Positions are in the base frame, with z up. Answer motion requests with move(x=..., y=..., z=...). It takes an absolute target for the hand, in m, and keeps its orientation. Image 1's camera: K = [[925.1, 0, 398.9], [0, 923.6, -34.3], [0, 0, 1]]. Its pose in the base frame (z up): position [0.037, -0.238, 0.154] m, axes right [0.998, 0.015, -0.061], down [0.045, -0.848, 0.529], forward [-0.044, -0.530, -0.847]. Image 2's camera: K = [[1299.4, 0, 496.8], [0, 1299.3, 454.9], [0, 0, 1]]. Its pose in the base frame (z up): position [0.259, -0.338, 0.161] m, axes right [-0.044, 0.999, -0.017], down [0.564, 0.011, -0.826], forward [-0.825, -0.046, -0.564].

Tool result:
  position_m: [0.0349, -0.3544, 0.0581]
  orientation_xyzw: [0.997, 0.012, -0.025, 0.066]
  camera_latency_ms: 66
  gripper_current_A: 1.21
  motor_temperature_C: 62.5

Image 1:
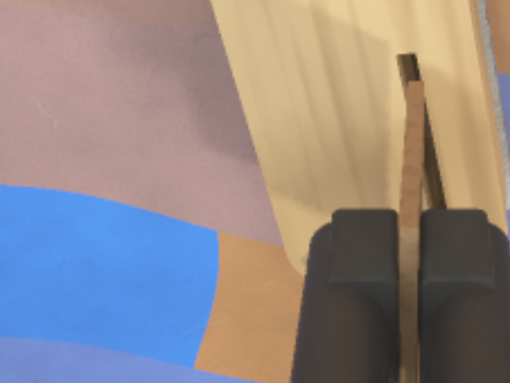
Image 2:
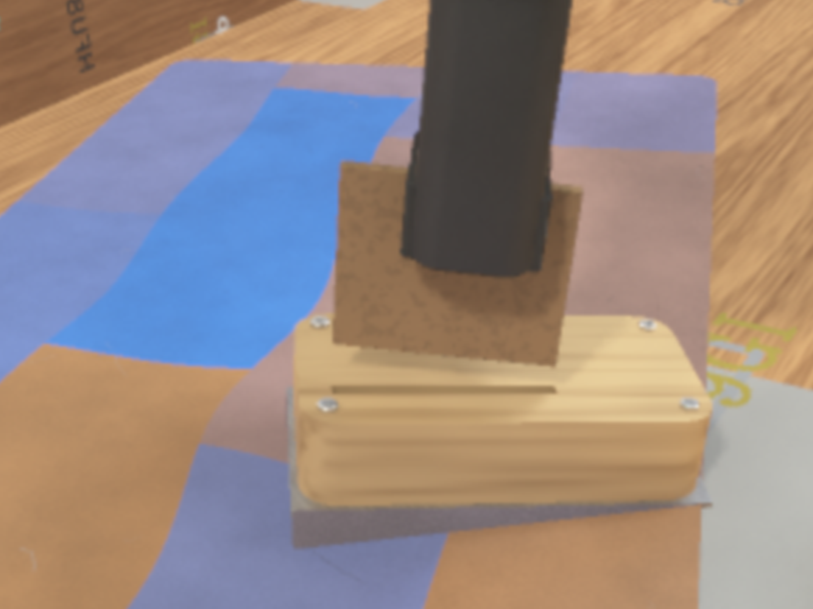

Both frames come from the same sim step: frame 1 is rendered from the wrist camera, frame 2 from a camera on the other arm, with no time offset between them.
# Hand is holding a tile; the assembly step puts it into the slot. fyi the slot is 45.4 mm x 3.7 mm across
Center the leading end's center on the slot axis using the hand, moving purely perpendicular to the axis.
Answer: move(x=0.0364, y=-0.3536, z=0.0580)
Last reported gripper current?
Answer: 1.21 A
